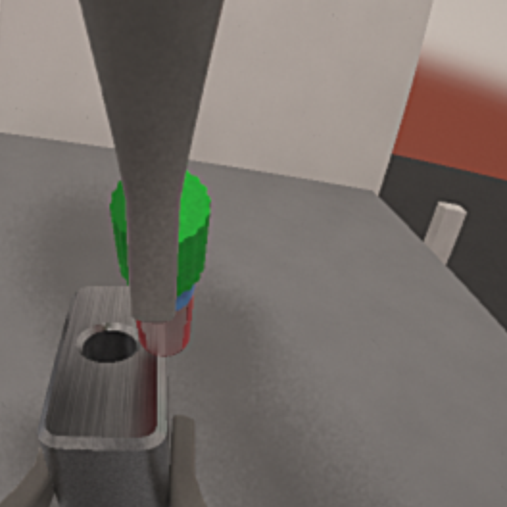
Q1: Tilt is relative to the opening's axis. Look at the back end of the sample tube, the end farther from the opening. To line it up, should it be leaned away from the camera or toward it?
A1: Away

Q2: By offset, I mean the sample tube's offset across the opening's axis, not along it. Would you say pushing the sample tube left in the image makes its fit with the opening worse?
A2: No

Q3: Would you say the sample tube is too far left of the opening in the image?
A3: No

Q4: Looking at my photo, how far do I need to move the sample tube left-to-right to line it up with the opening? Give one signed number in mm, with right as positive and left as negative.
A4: -10.0 mm

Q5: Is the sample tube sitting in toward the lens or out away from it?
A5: in
